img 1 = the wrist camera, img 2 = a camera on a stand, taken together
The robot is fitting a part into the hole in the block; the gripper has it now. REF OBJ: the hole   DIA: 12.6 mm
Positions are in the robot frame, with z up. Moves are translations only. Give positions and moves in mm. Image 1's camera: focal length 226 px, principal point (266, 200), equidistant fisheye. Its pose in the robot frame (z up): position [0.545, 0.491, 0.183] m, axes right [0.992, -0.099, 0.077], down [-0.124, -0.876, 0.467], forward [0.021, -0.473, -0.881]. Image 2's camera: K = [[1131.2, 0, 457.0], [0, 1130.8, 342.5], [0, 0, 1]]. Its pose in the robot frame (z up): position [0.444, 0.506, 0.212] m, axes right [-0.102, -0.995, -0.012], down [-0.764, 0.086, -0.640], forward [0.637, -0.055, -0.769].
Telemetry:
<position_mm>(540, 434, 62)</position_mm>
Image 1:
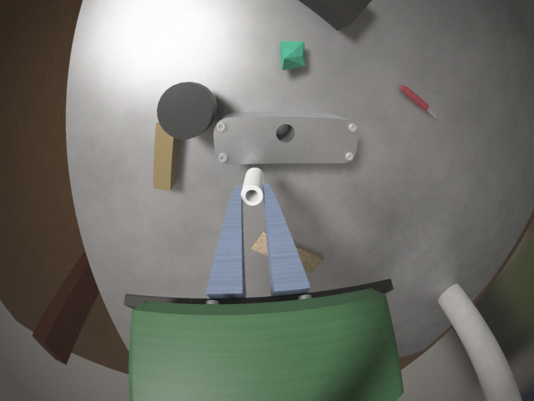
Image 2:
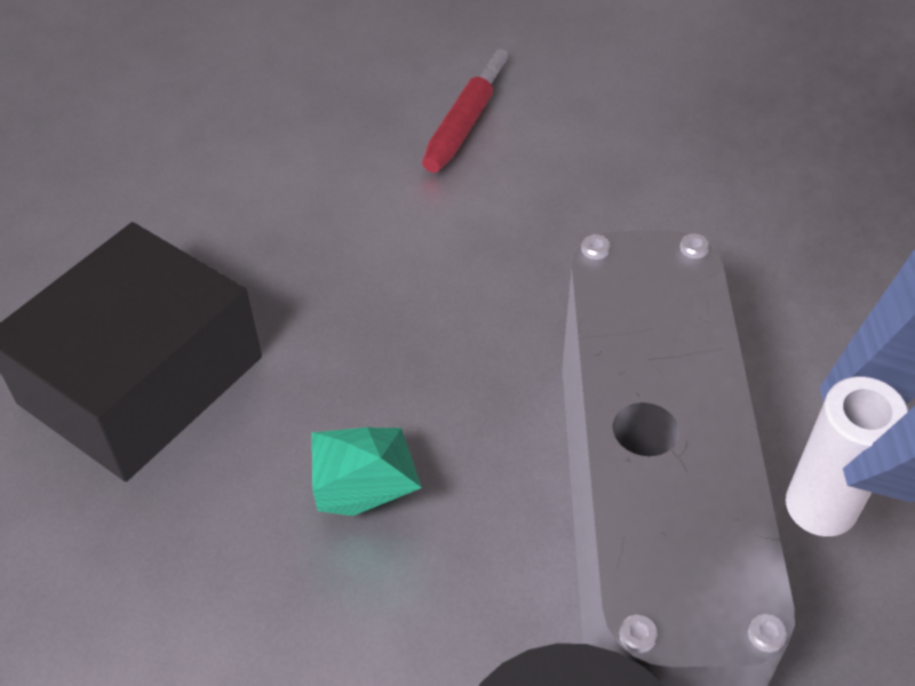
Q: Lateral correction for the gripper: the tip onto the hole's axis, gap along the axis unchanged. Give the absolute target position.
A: (564, 459, 62)
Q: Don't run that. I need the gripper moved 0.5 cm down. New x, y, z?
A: (540, 434, 57)
